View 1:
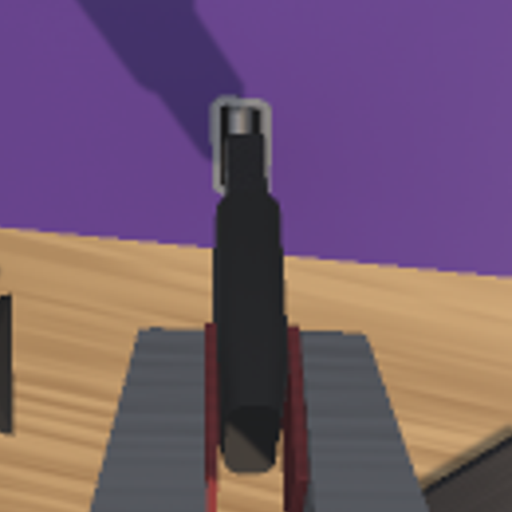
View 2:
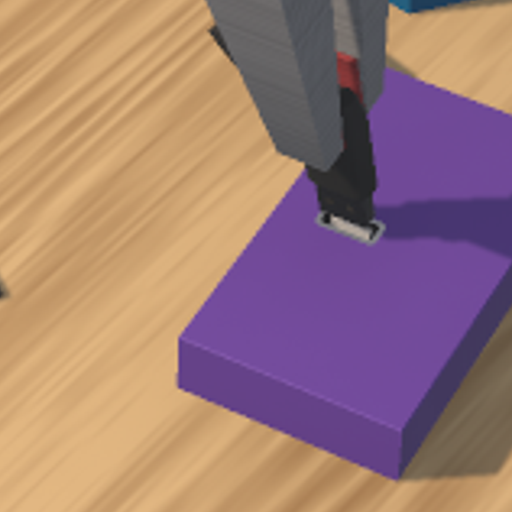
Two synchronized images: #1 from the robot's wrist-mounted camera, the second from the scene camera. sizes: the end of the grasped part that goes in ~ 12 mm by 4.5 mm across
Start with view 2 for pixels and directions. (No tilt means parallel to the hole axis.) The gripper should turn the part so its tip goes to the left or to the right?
So the tip goes to the left.
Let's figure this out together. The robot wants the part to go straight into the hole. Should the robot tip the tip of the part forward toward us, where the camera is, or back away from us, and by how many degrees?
Forward toward us, 7 degrees.
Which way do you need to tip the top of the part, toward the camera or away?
away
